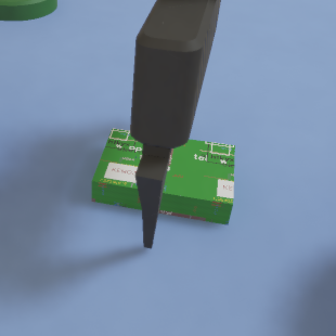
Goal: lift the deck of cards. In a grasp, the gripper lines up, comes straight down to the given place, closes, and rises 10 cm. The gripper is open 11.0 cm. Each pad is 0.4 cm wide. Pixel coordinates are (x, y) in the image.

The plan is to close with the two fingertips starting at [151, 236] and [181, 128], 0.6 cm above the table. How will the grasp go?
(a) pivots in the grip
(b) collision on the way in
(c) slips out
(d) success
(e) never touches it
d
